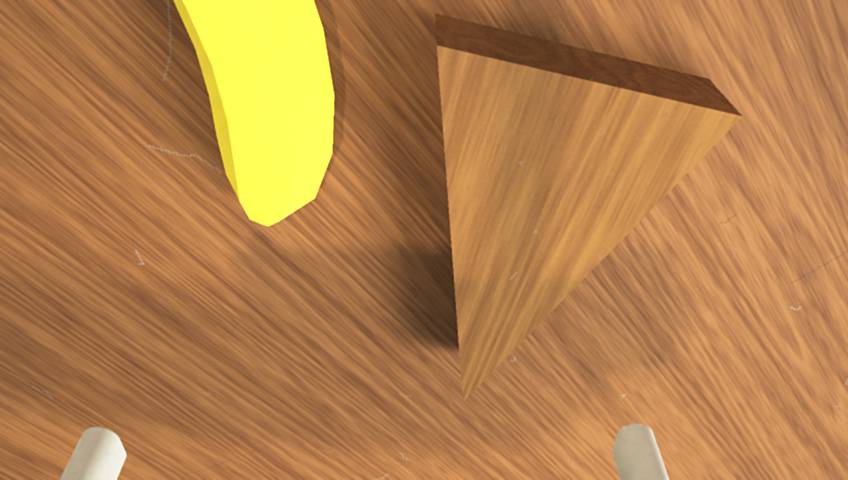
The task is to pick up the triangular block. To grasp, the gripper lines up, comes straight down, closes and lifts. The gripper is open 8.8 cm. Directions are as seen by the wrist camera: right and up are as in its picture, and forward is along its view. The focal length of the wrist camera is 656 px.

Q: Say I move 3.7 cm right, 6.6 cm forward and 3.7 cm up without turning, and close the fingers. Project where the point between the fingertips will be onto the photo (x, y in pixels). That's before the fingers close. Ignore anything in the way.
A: (521, 237)

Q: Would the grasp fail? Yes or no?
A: No
